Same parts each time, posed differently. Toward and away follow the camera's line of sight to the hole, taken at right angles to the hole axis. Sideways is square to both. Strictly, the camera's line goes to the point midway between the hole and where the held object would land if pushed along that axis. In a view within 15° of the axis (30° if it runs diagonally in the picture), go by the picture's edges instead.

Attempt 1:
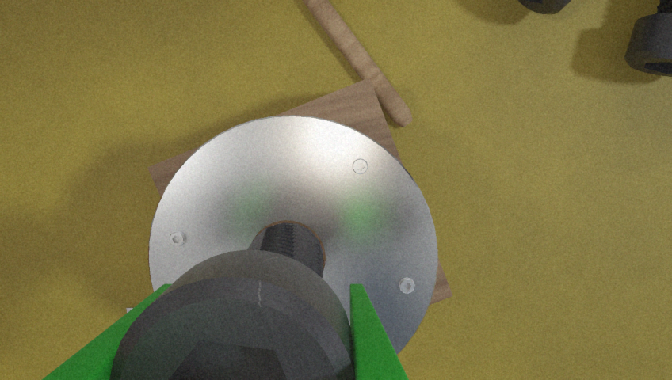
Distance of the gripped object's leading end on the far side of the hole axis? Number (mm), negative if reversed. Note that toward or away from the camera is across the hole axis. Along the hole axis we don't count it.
0.0
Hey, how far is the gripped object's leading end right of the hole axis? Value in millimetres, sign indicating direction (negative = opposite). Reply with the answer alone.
0.0
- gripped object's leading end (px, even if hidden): [287, 258]
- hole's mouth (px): [287, 258]
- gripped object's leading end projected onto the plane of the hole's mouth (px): [287, 258]
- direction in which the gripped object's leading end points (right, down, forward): [0.00, -0.12, 0.99]

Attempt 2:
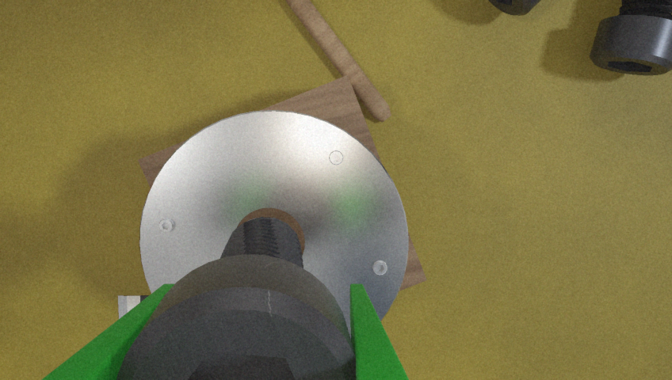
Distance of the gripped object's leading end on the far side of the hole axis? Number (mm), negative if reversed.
0.0
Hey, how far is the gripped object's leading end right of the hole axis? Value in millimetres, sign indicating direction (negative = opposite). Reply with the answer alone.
0.0
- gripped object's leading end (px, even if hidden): [264, 252]
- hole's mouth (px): [269, 242]
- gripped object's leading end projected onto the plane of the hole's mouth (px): [269, 242]
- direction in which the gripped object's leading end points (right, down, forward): [-0.10, -0.16, 0.98]

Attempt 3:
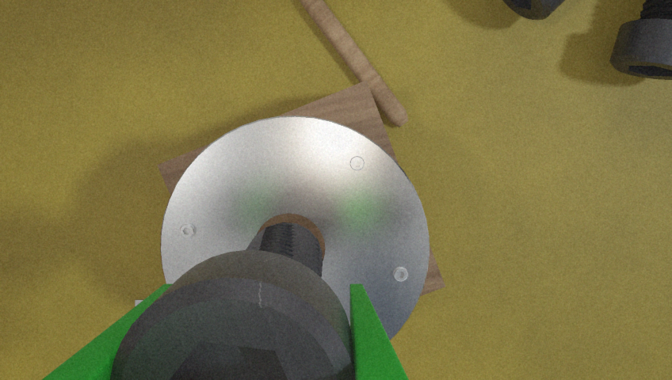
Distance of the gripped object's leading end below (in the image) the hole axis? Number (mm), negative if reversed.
0.1
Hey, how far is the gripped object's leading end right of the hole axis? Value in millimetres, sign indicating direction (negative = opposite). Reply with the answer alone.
0.1
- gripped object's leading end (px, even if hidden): [285, 258]
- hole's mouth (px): [289, 248]
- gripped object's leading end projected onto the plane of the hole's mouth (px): [289, 248]
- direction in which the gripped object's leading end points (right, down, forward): [-0.01, -0.12, 0.99]

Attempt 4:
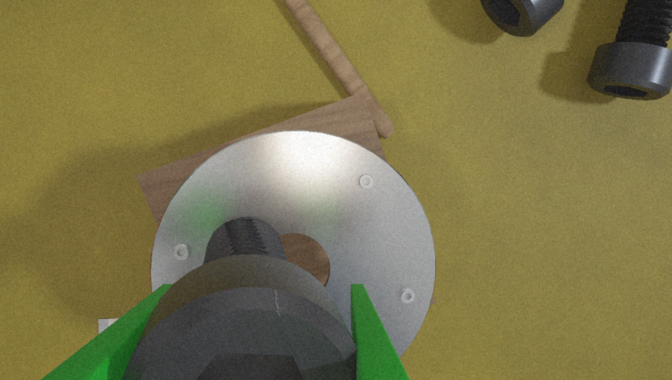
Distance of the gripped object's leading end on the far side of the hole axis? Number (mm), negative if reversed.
-4.3
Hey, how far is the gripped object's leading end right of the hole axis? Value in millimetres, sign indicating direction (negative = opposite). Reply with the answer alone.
-12.7
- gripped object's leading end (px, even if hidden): [245, 252]
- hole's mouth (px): [292, 270]
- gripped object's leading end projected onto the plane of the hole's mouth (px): [245, 251]
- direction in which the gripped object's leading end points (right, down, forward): [-0.19, -0.16, 0.97]

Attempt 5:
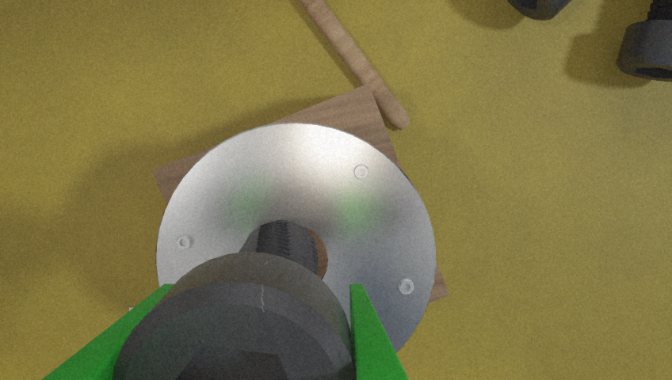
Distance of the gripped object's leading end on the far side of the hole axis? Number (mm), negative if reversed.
-1.7
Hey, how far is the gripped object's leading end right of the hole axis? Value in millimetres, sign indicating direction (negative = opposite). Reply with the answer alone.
-2.9
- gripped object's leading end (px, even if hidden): [280, 255]
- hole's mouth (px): [290, 260]
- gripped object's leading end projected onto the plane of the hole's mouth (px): [282, 251]
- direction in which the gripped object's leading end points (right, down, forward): [-0.03, -0.14, 0.99]

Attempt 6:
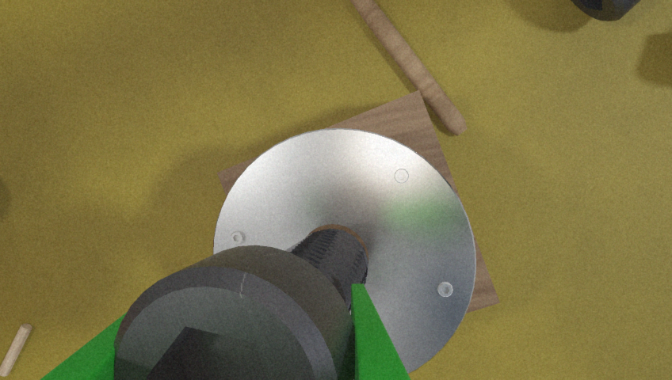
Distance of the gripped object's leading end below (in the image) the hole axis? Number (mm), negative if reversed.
-1.7
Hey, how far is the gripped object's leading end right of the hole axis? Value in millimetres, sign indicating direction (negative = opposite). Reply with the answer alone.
1.8
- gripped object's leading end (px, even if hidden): [332, 264]
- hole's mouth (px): [333, 258]
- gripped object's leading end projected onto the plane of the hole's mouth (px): [339, 253]
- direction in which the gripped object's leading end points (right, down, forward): [0.21, -0.08, 0.98]

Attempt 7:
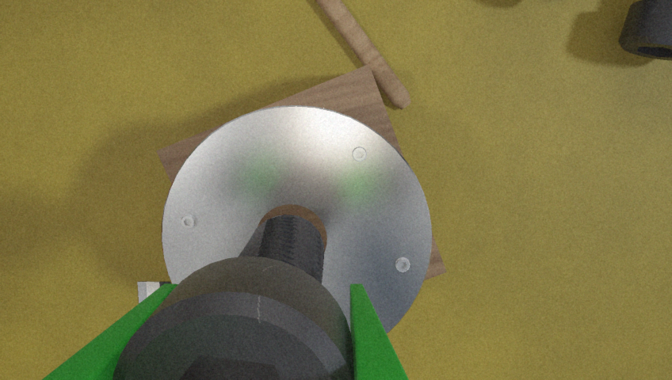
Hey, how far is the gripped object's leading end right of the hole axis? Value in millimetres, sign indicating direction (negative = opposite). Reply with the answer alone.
0.0
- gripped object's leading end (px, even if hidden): [287, 249]
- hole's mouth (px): [291, 239]
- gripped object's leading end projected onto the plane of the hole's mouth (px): [291, 239]
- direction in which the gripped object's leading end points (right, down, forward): [0.00, -0.18, 0.98]
